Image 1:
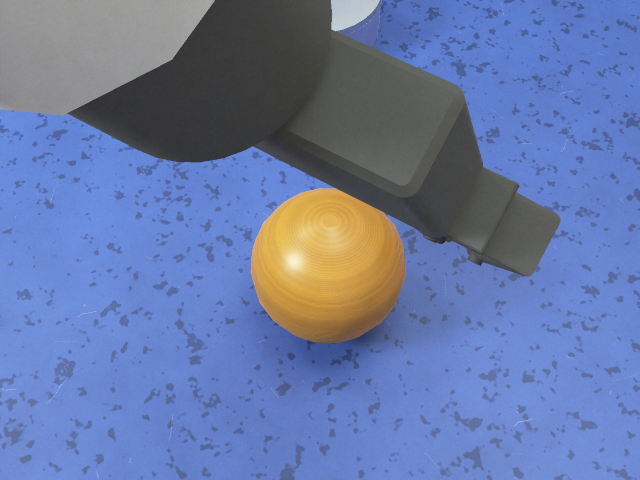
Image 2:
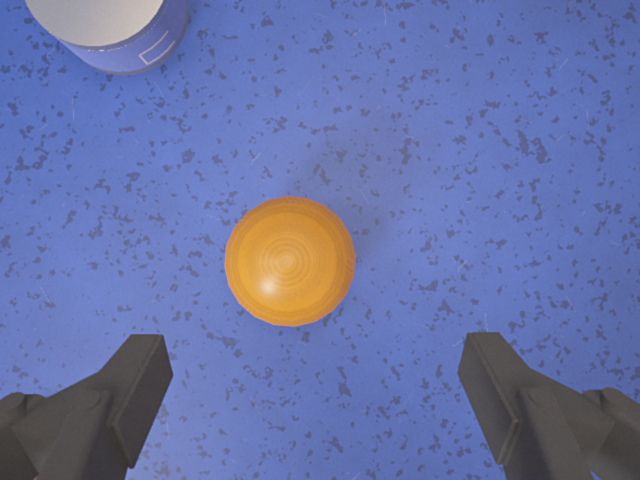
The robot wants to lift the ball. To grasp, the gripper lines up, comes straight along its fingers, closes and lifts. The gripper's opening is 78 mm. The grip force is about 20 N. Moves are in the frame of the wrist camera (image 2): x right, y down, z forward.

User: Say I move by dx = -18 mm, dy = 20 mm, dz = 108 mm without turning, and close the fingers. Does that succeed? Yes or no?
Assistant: No

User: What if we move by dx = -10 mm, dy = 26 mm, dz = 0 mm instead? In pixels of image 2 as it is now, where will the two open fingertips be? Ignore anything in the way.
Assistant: [129, 452] and [422, 449]

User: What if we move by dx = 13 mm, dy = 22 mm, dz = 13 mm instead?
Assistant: [231, 415] and [489, 413]

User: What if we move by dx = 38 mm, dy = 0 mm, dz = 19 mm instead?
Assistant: [315, 336] and [559, 335]

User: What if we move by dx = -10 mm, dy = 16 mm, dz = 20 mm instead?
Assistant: [164, 384] and [408, 383]
